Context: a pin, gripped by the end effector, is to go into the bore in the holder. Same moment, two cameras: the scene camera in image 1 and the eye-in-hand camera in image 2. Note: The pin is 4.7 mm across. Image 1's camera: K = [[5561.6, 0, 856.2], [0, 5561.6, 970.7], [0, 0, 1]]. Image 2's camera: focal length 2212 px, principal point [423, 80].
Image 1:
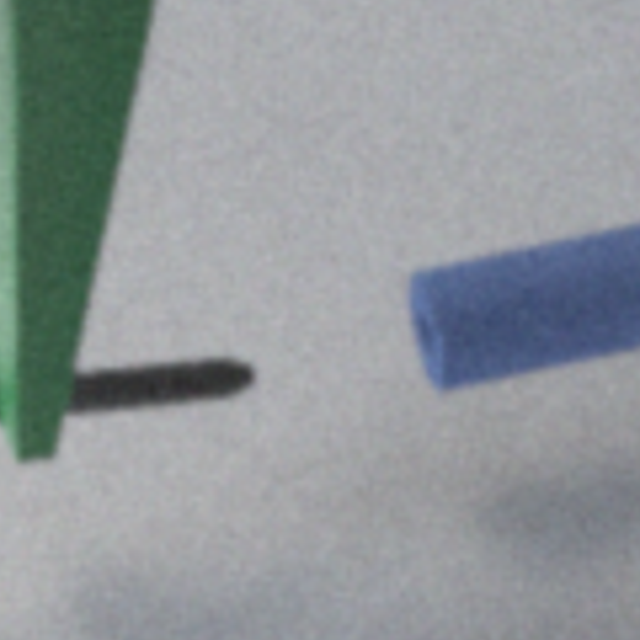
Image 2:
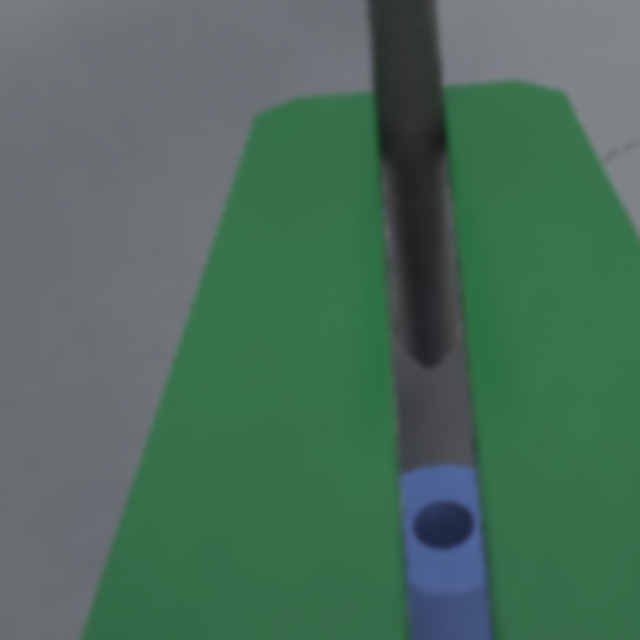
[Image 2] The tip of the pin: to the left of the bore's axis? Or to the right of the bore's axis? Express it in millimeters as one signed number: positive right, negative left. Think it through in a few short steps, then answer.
Leading end at [429, 356], bore at [443, 524]
Gap along the axis ≈ 19.1 mm
Pushed straight in, it lands at [443, 518]
Its miss has a component of 0.0 px left
Scale that way ≈ 12.34 px/mm
Offset = 0.0 / 12.34 = 0.0 mm
=> 0.0

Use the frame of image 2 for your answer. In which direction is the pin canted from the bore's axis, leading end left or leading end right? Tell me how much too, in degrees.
0 deg

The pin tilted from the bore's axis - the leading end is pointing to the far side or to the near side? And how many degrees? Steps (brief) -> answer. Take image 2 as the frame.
If it were straight, the pin would be seen about 43° from end-on
It's seen about 36° from end-on
Its rear end leans 43 - 36 = 7° to the near side, so its leading end points to the far side
=> 7 deg to the far side

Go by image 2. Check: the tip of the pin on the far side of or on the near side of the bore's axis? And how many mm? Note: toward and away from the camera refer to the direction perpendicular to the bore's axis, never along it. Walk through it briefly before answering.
Image 2: leading end at [429, 356], bore at [443, 524]
Image 1: leading end at [252, 375], bore at [425, 332]
Let g be the gap along the axis, d the offset away from image 2's camera, and s the offset to the right in image 2
s ≈ 0.0 mm
In image 2 it looks 12.6 mm out along the axis: 0.63 g + 0.78 d = 12.6
In image 1 it looks 18.8 mm out along the axis: 0.98 g + 0.12 d + 0.16 s = 18.8
Solving: g = 19.1 mm, d = 0.7 mm
=> 0.7 mm to the far side
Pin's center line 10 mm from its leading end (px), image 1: [160, 384]
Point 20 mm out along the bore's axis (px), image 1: [244, 371]
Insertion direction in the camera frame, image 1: [0.94, -0.24, 0.25]
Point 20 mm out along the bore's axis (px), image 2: [429, 354]
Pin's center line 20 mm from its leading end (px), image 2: [416, 185]
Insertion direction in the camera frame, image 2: [0.06, 0.77, 0.64]
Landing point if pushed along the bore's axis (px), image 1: [425, 337]
